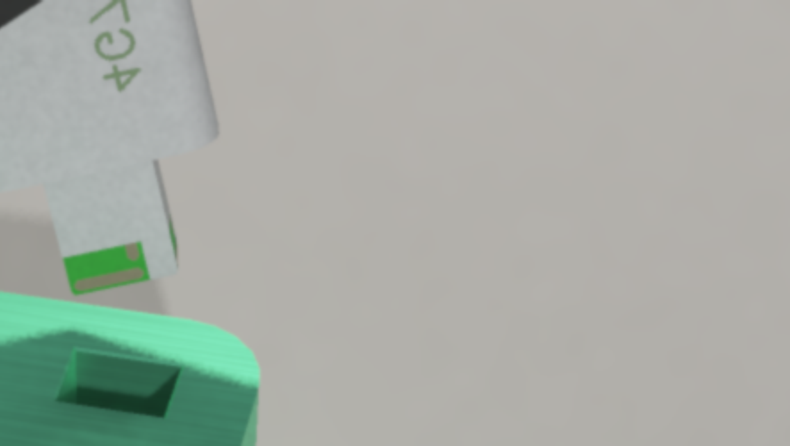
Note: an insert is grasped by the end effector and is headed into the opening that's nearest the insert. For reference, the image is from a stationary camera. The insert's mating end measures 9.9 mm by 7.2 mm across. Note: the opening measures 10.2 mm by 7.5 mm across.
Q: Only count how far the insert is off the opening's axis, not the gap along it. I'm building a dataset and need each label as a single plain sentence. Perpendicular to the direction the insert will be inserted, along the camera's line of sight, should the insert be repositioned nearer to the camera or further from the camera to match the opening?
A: It should be repositioned nearer to the camera.
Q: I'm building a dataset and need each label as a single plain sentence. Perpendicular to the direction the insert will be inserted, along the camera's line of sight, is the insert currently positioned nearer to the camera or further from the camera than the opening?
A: It is positioned further from the camera.
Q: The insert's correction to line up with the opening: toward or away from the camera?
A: Toward
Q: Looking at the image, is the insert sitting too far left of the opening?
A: No
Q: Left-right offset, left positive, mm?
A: -0.7 mm
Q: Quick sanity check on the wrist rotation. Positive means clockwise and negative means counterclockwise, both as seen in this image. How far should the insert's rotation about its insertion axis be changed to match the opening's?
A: 15°
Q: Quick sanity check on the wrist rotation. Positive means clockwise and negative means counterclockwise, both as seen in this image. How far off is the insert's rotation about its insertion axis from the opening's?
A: -15°
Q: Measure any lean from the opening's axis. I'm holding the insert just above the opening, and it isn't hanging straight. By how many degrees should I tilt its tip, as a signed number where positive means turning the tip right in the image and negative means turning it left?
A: -13°
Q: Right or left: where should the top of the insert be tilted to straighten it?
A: right
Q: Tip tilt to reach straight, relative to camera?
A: 17° away from the camera.
